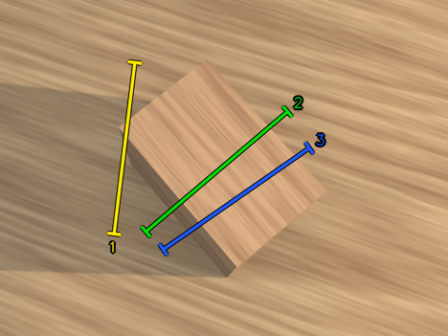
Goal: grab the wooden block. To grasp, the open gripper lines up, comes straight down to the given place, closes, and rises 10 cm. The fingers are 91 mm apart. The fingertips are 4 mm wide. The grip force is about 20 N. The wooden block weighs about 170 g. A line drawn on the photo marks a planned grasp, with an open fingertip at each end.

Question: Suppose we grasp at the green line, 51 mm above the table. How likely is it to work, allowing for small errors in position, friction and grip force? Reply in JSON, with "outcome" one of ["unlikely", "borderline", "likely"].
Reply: {"outcome": "likely"}
